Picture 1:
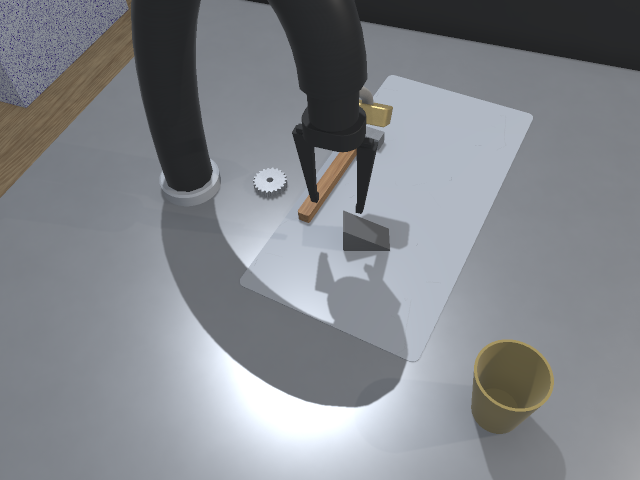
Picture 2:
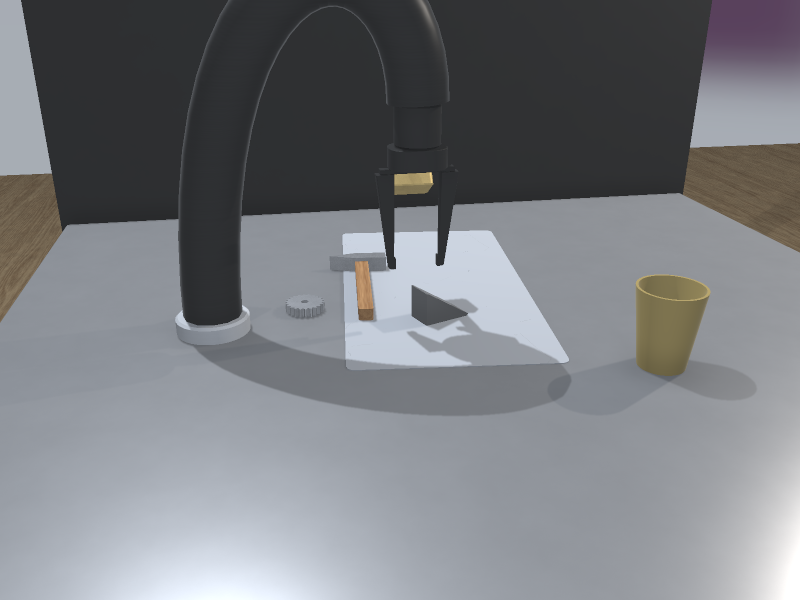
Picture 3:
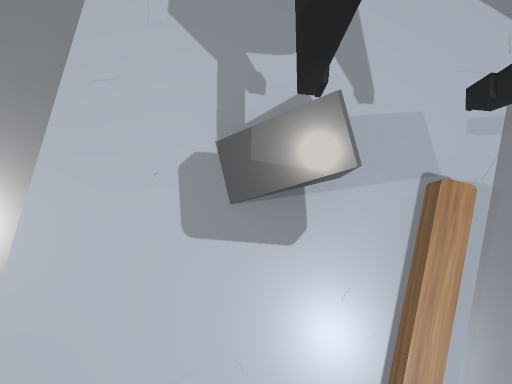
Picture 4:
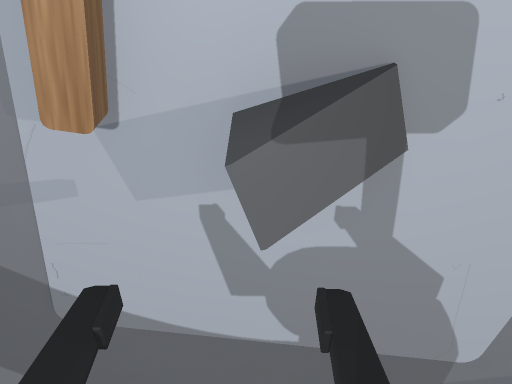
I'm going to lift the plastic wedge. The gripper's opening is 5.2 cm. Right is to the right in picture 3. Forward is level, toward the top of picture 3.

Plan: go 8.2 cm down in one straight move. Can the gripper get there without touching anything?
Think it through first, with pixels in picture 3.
Path of the gripper's tip: (393, 93) to (338, 144)
Height above the table: 7.6 cm to -0.7 cm
After 4.3 cm, a finger hits the plastic wedge at (303, 114).
Answer: No.
